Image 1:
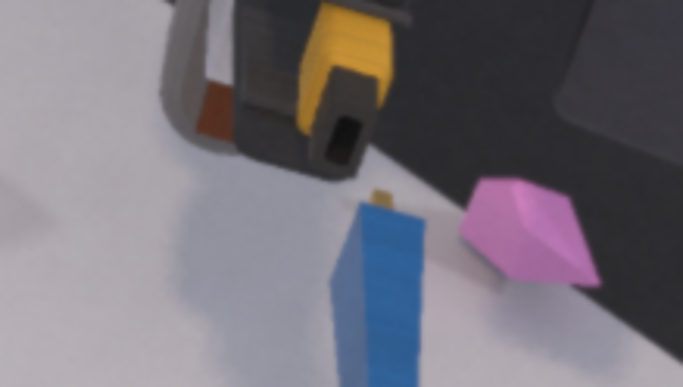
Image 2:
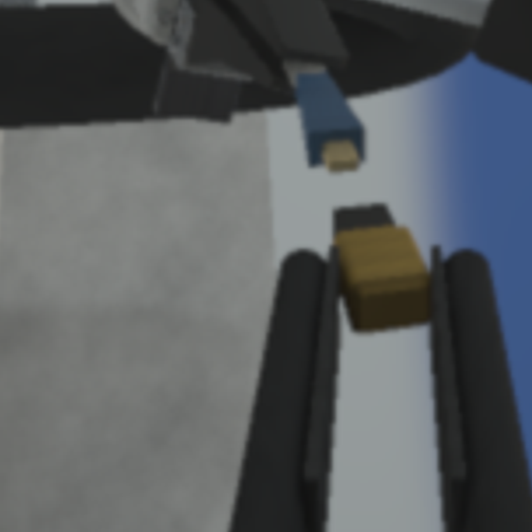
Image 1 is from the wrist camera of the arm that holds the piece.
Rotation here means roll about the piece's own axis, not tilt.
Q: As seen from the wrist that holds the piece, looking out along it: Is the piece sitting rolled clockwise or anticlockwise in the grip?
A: Clockwise
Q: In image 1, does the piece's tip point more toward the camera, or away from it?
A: Away
